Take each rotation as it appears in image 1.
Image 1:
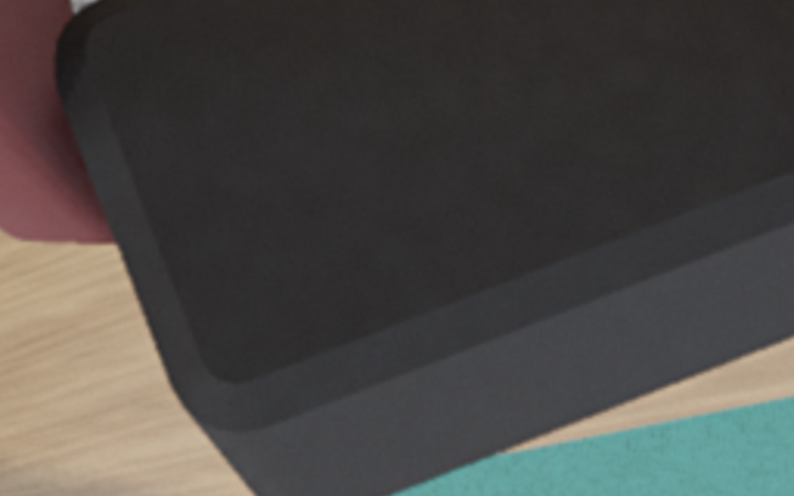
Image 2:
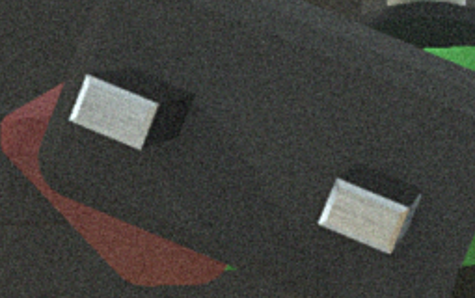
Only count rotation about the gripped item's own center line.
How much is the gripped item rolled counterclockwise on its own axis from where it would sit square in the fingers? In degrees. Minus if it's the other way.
24
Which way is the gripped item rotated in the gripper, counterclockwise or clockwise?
Counterclockwise
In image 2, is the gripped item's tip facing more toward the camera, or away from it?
Toward
